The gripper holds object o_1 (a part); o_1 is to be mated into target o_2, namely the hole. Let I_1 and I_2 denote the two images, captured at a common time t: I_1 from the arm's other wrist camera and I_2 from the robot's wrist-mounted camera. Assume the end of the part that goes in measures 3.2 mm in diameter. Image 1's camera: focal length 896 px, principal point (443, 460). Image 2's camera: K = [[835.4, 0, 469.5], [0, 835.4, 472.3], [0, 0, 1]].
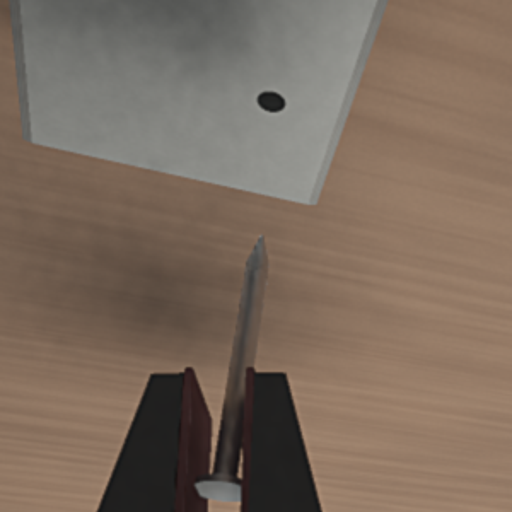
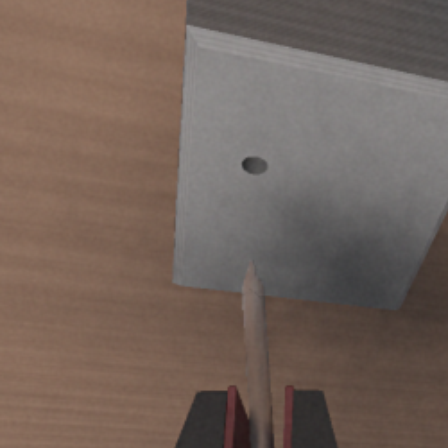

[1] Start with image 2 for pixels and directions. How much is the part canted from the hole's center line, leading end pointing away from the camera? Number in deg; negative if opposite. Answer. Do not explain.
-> 0

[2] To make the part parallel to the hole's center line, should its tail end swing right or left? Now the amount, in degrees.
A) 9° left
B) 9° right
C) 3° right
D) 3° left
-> D

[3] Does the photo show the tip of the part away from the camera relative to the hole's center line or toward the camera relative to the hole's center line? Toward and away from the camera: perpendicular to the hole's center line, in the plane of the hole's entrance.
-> Toward

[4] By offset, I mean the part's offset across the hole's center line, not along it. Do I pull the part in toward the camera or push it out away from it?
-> Push it out away from the camera, 3.4 mm.

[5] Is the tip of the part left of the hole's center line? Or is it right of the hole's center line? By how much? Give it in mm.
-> 0.5 mm left

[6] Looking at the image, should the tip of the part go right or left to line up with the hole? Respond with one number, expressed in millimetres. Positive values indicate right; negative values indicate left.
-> 0.5
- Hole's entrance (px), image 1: (271, 101)
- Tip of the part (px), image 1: (262, 235)
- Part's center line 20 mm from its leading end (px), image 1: (243, 358)
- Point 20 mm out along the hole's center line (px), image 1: (260, 212)
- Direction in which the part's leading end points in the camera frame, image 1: [0.05, -0.92, 0.40]
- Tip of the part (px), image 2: (251, 261)
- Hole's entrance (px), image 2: (254, 165)
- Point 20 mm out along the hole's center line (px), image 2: (254, 267)
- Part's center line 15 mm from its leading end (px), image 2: (256, 348)
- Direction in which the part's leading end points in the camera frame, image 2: [-0.14, -0.93, 0.35]
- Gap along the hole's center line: 21.3 mm
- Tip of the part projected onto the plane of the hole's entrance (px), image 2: (251, 150)
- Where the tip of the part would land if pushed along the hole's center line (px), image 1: (273, 119)
